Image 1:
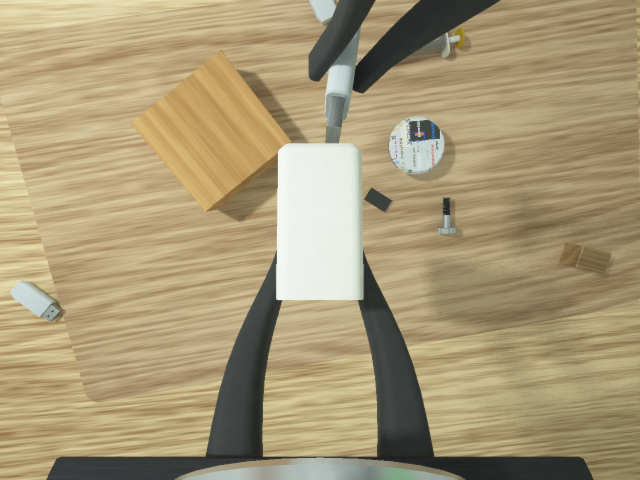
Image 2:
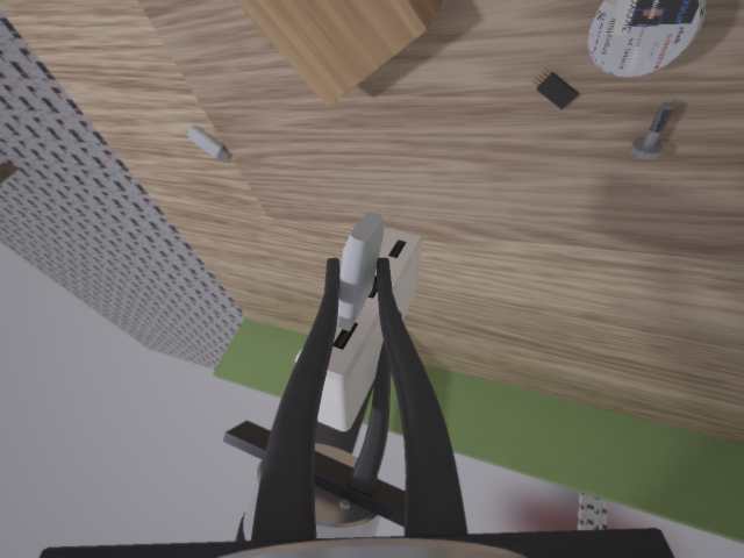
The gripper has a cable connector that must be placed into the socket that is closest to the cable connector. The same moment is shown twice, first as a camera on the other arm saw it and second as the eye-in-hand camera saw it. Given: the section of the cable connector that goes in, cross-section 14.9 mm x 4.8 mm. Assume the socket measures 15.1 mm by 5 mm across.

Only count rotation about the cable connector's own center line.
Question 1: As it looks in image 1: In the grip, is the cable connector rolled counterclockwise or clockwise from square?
Counterclockwise

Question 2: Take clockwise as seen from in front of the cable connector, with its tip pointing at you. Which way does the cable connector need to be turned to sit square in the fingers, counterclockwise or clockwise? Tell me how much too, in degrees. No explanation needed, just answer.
Clockwise, 24°

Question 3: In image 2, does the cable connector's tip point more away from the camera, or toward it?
Away
